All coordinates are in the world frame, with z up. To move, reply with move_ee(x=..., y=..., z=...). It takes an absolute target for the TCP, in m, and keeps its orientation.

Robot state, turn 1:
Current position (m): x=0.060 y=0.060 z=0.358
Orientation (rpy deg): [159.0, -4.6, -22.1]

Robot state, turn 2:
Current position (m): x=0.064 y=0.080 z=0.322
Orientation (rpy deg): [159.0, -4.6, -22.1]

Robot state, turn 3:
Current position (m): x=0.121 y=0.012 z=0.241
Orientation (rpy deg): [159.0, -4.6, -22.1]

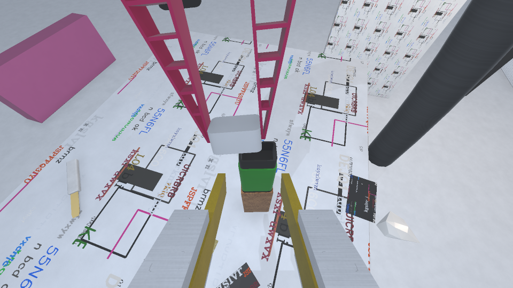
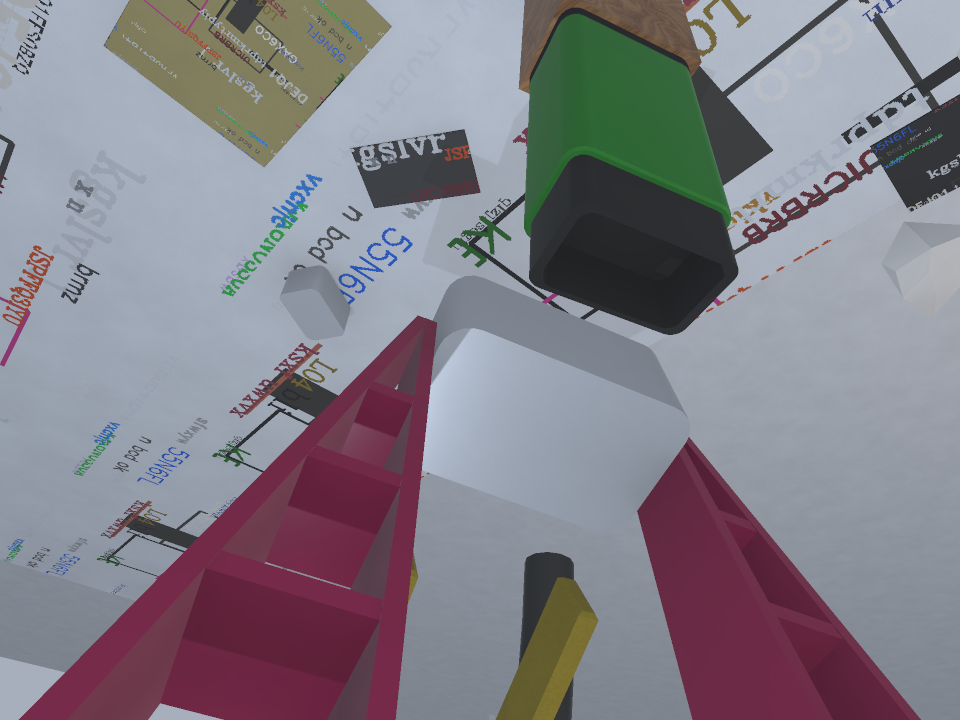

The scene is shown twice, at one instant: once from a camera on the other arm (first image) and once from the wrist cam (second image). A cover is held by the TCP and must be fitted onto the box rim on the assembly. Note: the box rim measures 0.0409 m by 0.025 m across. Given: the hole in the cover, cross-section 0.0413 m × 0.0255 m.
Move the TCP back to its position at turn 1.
move_ee(x=0.060, y=0.060, z=0.358)
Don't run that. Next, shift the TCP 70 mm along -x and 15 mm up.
move_ee(x=0.051, y=0.012, z=0.256)
